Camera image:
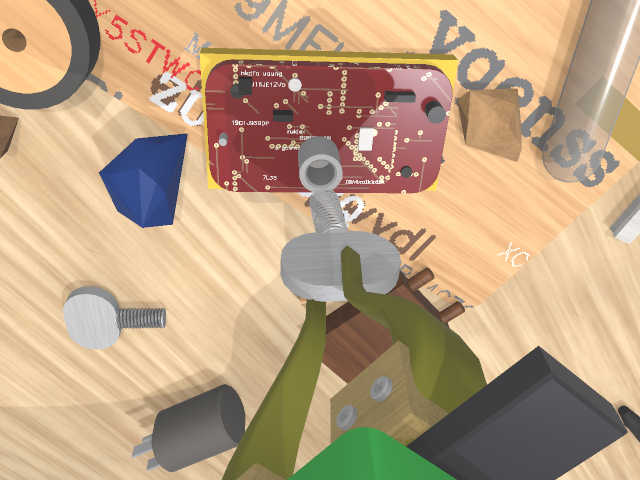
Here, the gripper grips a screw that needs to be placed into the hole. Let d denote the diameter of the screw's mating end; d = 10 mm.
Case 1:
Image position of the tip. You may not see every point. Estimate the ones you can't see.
(323, 200)
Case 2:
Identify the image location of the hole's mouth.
(320, 174)
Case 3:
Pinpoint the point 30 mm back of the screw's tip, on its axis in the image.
(338, 257)
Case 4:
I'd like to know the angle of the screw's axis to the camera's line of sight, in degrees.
35°
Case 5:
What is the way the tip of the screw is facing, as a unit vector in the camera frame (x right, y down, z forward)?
[-0.14, -0.61, 0.78]
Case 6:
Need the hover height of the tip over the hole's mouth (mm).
26.9 mm
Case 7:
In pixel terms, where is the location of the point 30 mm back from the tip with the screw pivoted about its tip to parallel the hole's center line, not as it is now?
(331, 251)
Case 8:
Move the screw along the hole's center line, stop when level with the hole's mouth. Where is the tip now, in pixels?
(318, 164)
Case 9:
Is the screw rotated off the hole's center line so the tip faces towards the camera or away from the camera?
towards
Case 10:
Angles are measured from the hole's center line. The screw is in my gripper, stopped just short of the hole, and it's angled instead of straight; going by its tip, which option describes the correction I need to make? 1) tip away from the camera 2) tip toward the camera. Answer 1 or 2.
1
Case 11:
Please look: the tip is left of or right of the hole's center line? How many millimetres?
left, 0.3 mm
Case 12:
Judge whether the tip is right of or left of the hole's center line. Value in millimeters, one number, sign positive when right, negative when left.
-0.3
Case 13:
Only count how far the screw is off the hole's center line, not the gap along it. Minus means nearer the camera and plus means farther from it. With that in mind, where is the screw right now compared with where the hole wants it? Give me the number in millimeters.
-4.2 mm
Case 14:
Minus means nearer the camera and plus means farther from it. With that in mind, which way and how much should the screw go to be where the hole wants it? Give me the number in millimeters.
+4.2 mm
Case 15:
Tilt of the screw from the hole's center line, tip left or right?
left
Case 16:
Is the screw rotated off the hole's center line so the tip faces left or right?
left
